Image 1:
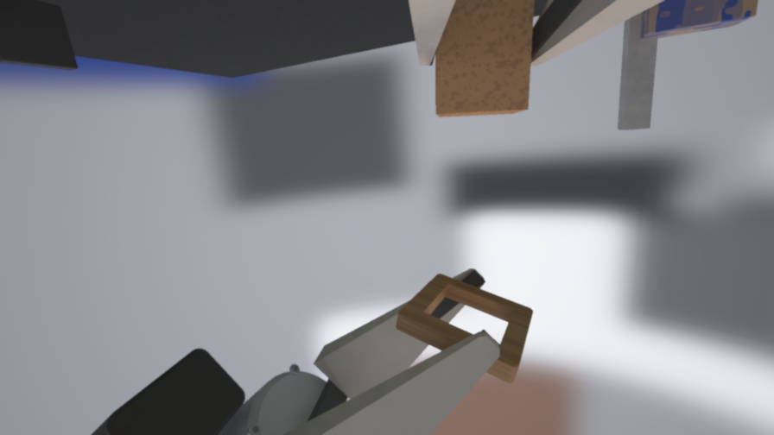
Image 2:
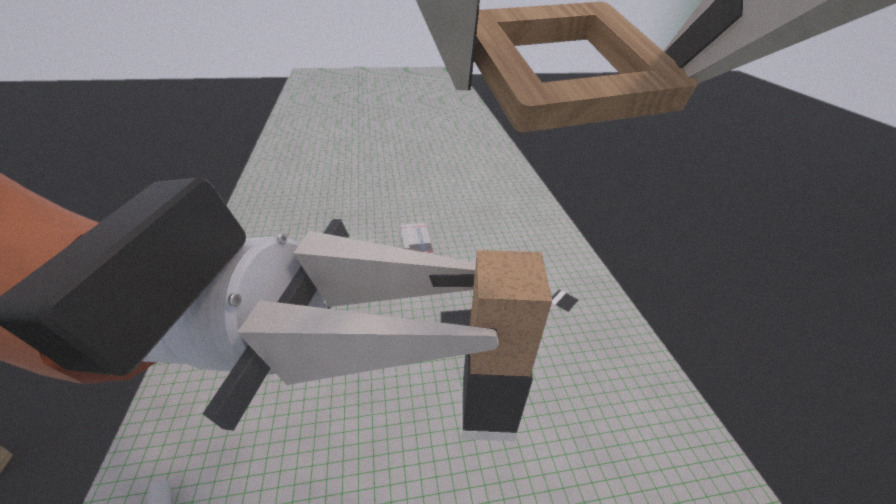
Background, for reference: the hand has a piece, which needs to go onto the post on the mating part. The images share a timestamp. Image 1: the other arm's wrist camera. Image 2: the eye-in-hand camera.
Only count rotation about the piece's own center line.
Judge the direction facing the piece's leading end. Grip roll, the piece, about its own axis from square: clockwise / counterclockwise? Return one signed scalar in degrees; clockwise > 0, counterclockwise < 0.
18

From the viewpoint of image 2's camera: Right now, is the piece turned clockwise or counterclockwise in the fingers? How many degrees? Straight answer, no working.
18° counterclockwise

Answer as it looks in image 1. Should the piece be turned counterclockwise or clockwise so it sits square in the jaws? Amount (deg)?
18° counterclockwise

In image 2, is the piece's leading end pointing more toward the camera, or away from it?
away

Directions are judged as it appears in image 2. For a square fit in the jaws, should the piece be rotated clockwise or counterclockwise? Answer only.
clockwise
